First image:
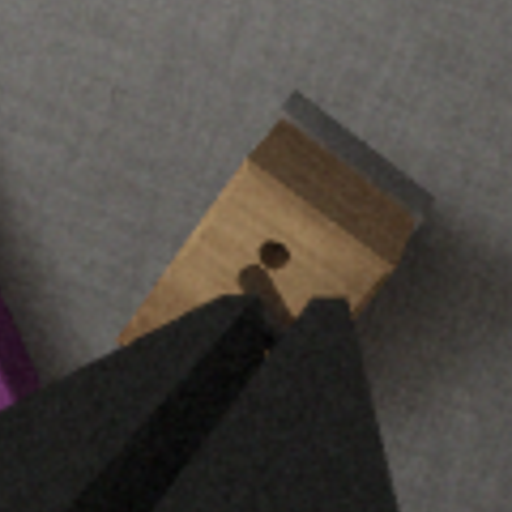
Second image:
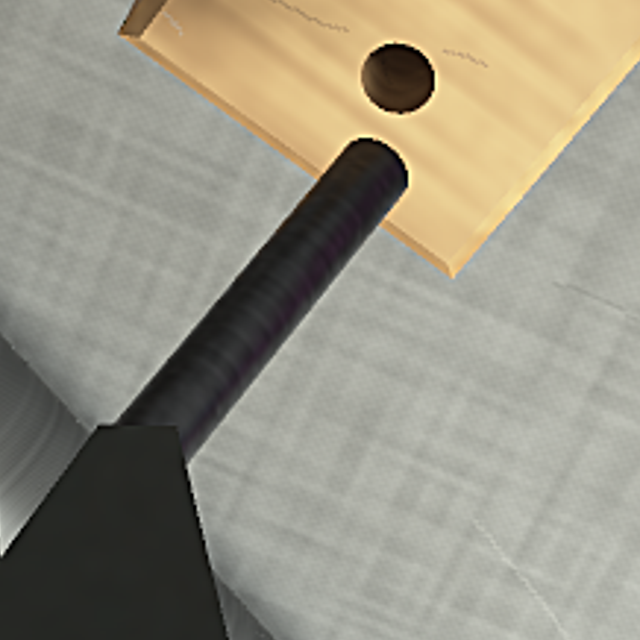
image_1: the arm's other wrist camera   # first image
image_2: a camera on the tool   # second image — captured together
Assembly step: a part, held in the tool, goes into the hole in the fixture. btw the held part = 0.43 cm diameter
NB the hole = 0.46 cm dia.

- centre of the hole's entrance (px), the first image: [273, 255]
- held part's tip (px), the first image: [253, 280]
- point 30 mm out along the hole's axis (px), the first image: [218, 338]
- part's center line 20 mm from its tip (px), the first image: [268, 308]
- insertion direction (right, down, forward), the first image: [0.04, -0.45, 0.89]
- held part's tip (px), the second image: [375, 169]
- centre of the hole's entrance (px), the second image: [398, 78]
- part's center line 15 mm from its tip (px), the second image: [258, 312]
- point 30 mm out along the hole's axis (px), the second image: [339, 286]
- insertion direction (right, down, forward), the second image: [0.04, -0.55, 0.84]
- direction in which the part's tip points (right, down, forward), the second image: [0.38, -0.65, 0.66]
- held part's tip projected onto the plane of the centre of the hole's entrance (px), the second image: [397, 92]
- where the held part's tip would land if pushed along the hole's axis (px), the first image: [273, 249]
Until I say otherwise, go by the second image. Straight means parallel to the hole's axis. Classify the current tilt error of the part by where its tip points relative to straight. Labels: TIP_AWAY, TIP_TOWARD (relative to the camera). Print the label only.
TIP_TOWARD
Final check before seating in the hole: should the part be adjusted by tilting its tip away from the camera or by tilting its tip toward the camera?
It should be adjusted by tilting its tip 16° away from the camera.
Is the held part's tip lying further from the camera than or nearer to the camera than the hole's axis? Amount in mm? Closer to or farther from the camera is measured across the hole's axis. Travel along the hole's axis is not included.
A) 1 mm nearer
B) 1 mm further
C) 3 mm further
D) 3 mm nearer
B
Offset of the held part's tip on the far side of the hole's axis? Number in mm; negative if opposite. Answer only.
1
